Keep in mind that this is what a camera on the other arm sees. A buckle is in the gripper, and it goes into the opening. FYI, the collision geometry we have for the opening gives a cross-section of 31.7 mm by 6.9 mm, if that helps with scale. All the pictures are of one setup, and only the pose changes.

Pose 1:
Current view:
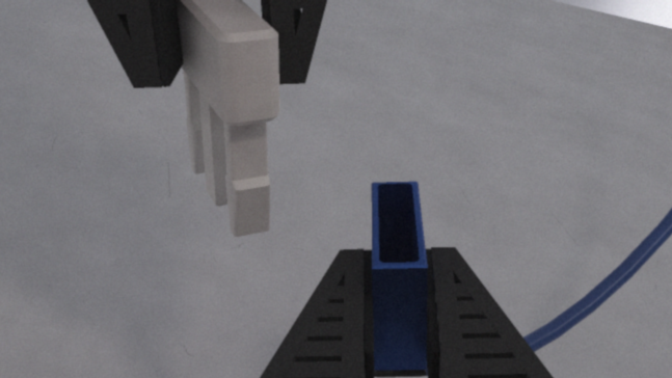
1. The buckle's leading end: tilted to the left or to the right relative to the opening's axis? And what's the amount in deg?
3.3° left

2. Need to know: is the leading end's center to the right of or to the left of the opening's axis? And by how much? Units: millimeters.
30.5 mm left

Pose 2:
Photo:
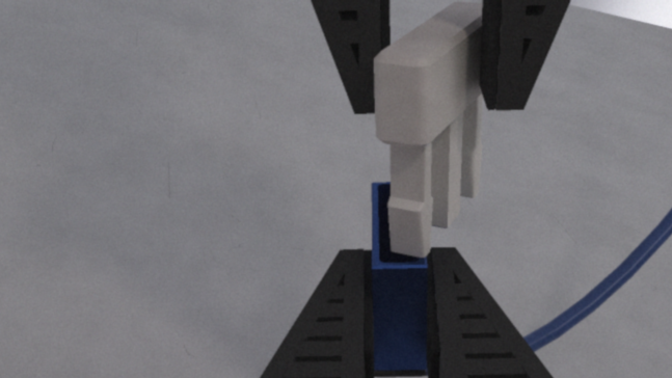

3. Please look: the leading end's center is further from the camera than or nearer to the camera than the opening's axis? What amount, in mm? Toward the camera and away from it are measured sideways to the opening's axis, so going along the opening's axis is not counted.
1.3 mm nearer

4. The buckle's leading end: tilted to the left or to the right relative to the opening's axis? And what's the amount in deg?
0.0°

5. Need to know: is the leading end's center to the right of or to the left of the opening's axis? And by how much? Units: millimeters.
7.4 mm right

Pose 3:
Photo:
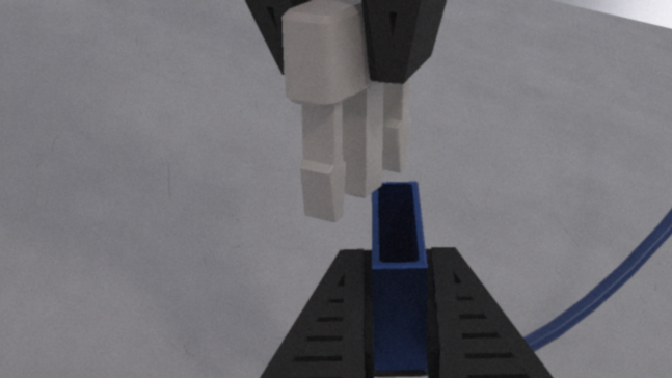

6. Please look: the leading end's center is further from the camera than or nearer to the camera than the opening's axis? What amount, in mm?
1.5 mm further

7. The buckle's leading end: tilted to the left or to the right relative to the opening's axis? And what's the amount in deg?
1.9° left

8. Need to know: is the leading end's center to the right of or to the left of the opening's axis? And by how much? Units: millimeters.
7.0 mm left

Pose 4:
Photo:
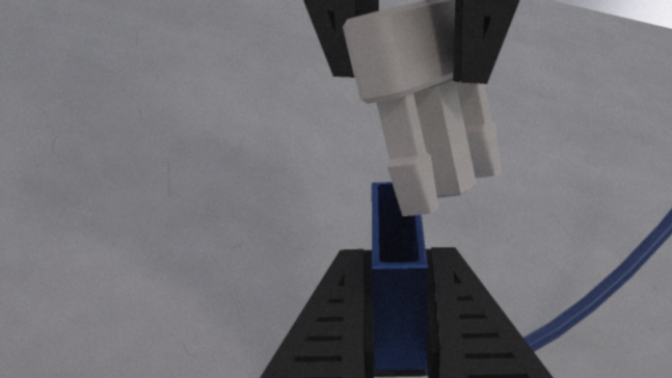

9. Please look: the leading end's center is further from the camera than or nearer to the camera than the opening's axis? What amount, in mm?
6.4 mm further

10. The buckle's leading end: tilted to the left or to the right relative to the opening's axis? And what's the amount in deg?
13.0° right

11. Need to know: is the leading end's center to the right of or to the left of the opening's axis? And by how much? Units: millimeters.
10.7 mm right

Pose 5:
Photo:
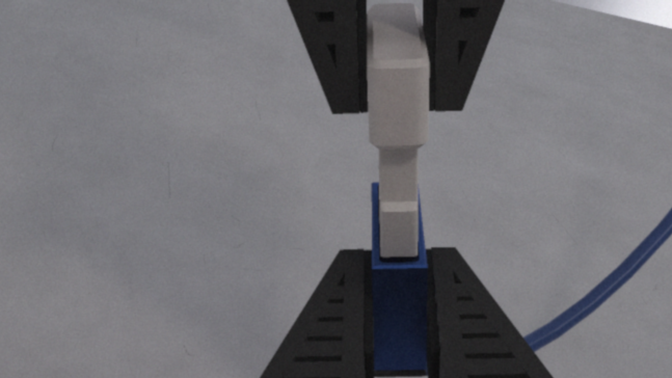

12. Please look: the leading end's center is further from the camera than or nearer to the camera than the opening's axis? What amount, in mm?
0.0 mm

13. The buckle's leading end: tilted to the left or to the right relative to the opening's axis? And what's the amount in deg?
0.0°

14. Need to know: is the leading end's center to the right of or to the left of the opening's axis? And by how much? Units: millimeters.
0.0 mm

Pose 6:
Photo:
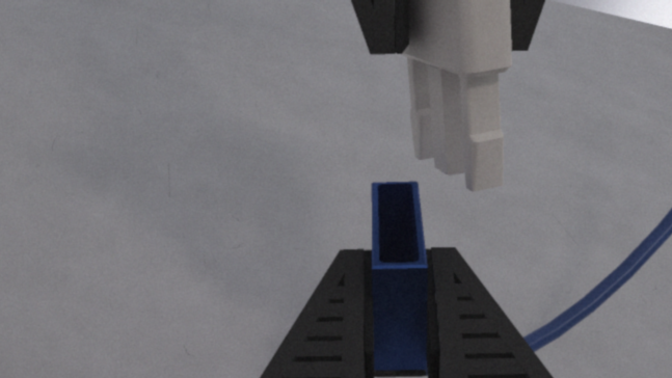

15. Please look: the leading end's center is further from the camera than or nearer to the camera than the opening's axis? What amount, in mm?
13.8 mm further

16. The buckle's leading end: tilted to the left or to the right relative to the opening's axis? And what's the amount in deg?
4.9° right

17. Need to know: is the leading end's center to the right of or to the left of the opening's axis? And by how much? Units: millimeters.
11.1 mm right

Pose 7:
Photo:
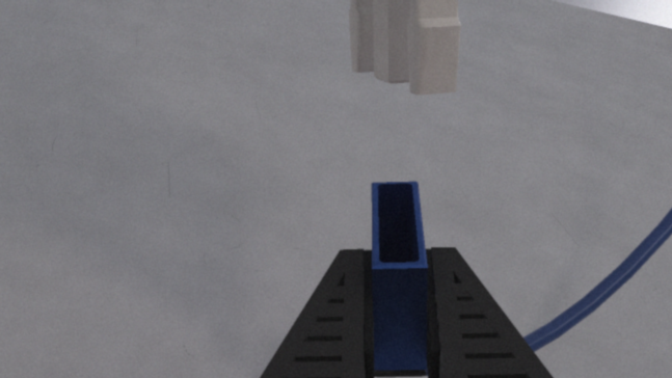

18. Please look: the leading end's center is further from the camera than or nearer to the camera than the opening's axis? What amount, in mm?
10.7 mm nearer

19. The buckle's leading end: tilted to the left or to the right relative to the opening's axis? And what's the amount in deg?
0.2° left

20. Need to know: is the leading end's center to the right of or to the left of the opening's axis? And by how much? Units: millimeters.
0.7 mm right

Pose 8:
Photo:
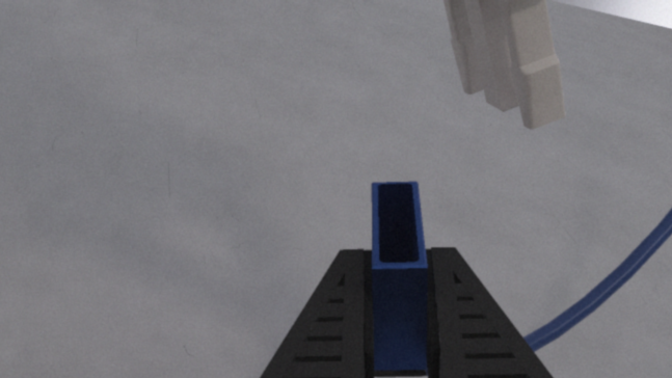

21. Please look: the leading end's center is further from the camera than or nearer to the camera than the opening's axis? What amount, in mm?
2.7 mm further

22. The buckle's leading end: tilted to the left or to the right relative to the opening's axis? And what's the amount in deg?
14.2° right

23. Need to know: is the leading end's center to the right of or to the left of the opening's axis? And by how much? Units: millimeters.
19.7 mm right
